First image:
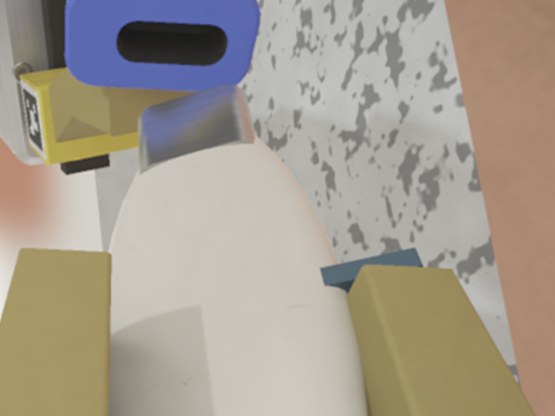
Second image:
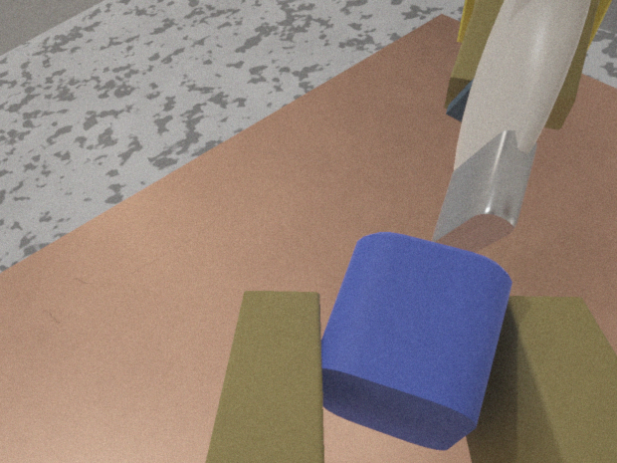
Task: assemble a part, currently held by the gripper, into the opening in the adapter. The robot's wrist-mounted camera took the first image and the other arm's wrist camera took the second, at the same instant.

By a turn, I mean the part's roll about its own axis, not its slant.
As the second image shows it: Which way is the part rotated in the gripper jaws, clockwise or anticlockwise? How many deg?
Clockwise, 24°
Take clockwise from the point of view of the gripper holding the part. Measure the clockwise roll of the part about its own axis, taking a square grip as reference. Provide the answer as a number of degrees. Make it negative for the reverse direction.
-24
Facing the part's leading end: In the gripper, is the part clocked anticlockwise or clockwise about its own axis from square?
Clockwise
